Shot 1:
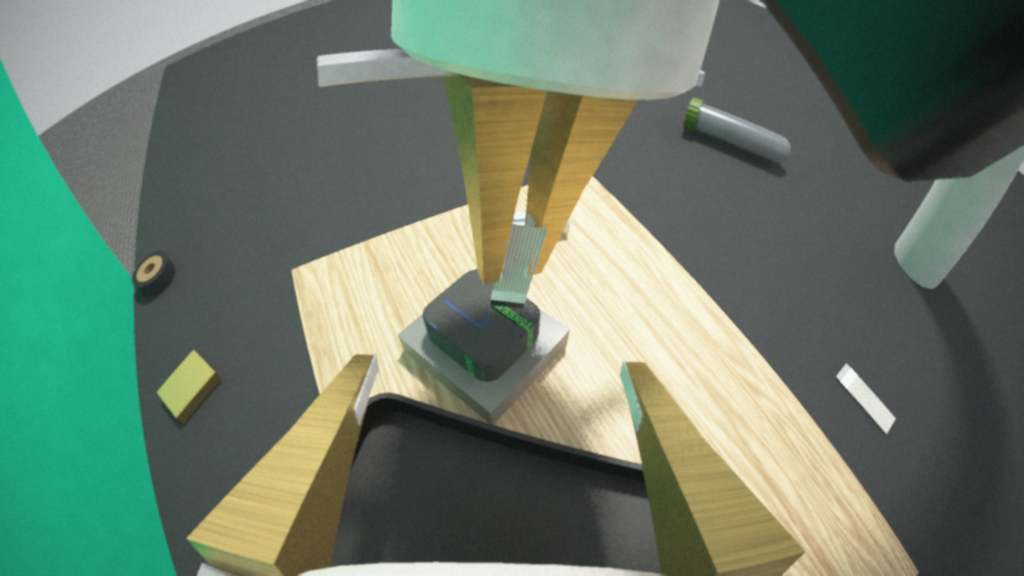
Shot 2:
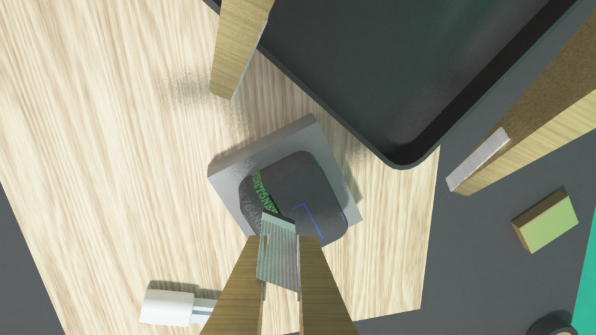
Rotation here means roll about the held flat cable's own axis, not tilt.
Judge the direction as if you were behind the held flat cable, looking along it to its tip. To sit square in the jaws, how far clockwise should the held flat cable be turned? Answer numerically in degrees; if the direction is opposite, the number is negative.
-23
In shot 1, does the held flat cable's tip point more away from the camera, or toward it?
Away
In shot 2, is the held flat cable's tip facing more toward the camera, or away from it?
Away
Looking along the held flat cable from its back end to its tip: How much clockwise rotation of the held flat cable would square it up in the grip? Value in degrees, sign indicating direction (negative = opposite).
-23
